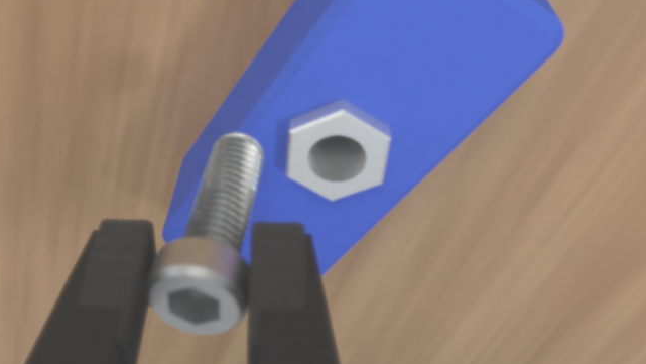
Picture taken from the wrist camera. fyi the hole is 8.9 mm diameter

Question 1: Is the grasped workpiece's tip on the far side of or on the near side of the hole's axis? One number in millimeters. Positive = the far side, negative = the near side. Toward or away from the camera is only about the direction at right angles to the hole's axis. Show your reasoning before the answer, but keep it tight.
Tip at [238, 152], hole at [336, 159]
Gap along the axis ≈ 1.8 mm
Pushed straight in, it lands at [240, 145]
Its miss has a component of 5.9 px to the near side
Scale that way ≈ 5.28 px/mm
Offset = 5.9 / 5.28 = 1.1 mm
Answer: -1.1

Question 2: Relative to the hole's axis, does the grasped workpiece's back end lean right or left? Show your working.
Tip at [238, 152]
20 mm back along its center line: [211, 247]
If it were straight, that would be at [222, 244]
The difference has a component of 11.3 px left
At about 7.76 px/mm, that's 11.3 / 7.76 = 1.5 mm
Its back end leans asin(1.5 / 20) = 4° that way, so its tip points right
Answer: left

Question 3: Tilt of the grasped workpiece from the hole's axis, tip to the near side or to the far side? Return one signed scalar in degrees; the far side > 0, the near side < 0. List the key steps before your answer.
If it were straight, the grasped workpiece would be seen about 37° from end-on
It's seen about 40° from end-on
Its back end leans 40 - 37 = 3° to the far side, so its tip points to the near side
Answer: -3

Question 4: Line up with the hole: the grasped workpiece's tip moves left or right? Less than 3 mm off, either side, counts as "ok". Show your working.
Tip at [238, 152], hole at [336, 159]
Gap along the axis ≈ 1.8 mm
Pushed straight in, it lands at [240, 145]
Its miss has a component of 97.5 px left
Scale that way ≈ 6.55 px/mm
Offset = 97.5 / 6.55 = 14.9 mm
Answer: right
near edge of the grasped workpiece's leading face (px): [239, 132]
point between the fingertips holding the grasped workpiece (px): [203, 241]
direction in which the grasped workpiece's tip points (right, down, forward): [0.17, -0.64, 0.75]
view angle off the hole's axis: 37°
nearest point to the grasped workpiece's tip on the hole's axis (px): [336, 166]
